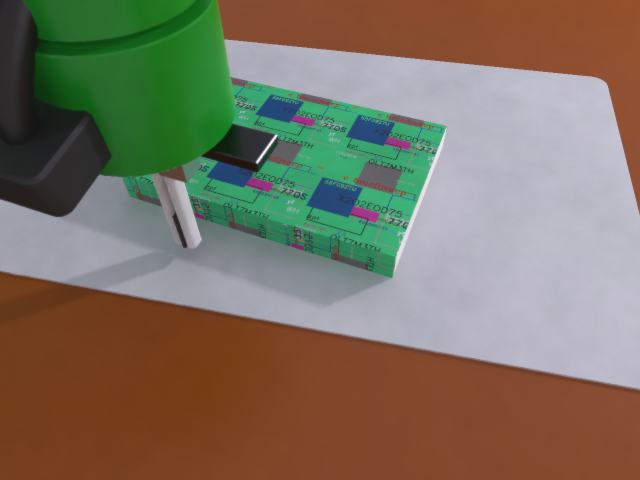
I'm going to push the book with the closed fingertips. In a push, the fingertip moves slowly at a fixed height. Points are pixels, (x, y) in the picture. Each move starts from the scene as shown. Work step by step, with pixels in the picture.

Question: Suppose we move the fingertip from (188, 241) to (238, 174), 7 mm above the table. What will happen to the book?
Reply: Center of mass: (291, 160)
Looking along the push, its line passes 29 mm left of the center of mass.
Pushing on the left turns it clockwise.
Answer: It slides, and turns clockwise by about 15° (seen from above).

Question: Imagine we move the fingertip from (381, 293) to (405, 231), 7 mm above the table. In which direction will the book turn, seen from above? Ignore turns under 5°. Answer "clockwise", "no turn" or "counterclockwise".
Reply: Center of mass: (291, 160)
Looking along the push, its line passes 91 mm right of the center of mass.
Pushing on the right turns it counterclockwise.
Answer: counterclockwise

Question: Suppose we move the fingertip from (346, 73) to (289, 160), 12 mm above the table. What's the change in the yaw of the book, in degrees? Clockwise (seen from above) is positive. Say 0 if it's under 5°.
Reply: Center of mass: (291, 160)
The line of the push goes through the center of mass.
That leaves almost no lever to turn it.
Answer: 0

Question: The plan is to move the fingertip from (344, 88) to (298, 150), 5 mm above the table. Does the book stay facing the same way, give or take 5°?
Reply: Center of mass: (291, 160)
Looking along the push, its line passes 3 mm right of the center of mass.
That leaves almost no lever to turn it.
Answer: Yes

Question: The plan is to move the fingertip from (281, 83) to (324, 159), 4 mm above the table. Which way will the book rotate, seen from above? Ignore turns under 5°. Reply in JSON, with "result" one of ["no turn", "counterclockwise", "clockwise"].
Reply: Center of mass: (291, 160)
Looking along the push, its line passes 24 mm left of the center of mass.
Pushing on the left turns it clockwise.
Answer: {"result": "clockwise"}
